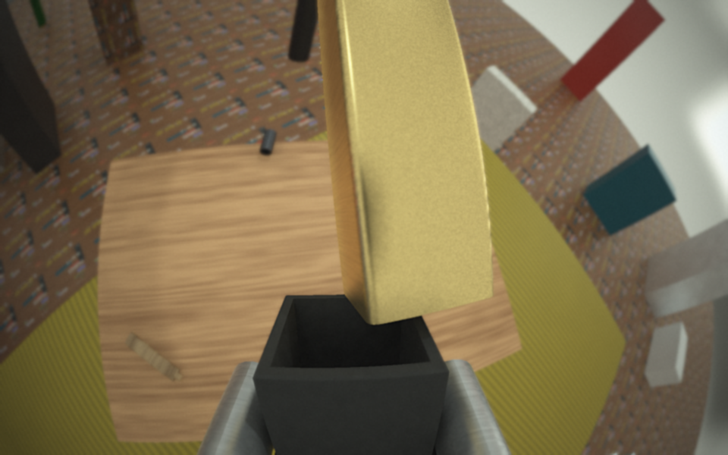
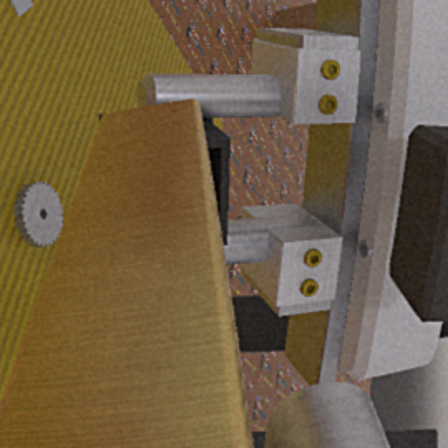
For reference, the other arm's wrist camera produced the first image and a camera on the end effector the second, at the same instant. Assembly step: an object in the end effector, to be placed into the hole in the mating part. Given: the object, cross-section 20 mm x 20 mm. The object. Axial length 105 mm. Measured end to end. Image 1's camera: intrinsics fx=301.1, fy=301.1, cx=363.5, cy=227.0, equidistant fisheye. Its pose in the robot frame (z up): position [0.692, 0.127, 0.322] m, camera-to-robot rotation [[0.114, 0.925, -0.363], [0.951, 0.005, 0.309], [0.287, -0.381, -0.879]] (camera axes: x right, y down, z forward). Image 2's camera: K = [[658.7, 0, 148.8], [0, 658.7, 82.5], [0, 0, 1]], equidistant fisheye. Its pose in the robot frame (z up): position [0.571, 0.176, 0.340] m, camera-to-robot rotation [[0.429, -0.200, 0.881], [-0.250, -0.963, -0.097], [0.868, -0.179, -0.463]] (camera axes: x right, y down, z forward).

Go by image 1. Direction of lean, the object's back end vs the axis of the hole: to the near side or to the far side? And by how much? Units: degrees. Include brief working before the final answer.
If it were straight, the object would be seen about 65° from end-on
It's seen about 74° from end-on
Its back end leans 74 - 65 = 9° to the far side, so its tip points to the near side
Final answer: far side, 9°
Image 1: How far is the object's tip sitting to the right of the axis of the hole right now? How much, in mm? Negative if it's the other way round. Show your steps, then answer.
Tip at [411, 294], hole at [349, 326]
Gap along the axis ≈ 3.1 mm
Pushed straight in, it lands at [411, 311]
Its miss has a component of 61.9 px right
Scale that way ≈ 6.19 px/mm
Offset = 61.9 / 6.19 = 10.0 mm
Final answer: 10.0
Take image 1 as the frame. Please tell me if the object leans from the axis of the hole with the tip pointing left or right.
right
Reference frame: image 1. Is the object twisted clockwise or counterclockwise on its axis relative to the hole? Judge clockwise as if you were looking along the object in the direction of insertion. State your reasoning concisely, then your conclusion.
Across its tip, its midline runs from [353, 305] to [462, 283]
Matched to the hole, that would run from [351, 302] to [467, 286]
So it's rolled about 11° counterclockwise
Final answer: counterclockwise
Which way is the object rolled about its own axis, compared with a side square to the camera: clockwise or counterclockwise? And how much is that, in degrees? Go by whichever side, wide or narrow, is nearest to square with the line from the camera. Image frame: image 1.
counterclockwise, 22°
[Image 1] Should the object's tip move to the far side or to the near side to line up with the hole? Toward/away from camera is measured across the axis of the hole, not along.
near side
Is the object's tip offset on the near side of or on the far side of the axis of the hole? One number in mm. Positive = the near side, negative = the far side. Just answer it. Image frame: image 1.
-5.2
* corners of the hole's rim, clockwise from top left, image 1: [293, 298], [402, 295], [430, 361], [270, 367]
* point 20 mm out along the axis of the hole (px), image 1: [345, 196]
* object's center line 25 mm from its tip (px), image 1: [396, 143]
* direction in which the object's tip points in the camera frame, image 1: [0.10, 0.99, 0.04]
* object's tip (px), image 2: [157, 152]
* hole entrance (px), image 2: [173, 196]
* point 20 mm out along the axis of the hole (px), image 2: [194, 230]
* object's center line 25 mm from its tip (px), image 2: [155, 201]
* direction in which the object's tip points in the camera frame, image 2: [0.03, -0.23, 0.97]
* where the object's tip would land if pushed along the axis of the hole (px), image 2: [155, 149]
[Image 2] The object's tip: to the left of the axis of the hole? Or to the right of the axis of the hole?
left
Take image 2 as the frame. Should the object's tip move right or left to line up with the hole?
right
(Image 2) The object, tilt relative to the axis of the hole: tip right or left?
right
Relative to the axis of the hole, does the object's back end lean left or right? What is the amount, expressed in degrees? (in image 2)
left, 11°
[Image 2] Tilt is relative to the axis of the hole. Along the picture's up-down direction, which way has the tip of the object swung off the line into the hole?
Upward
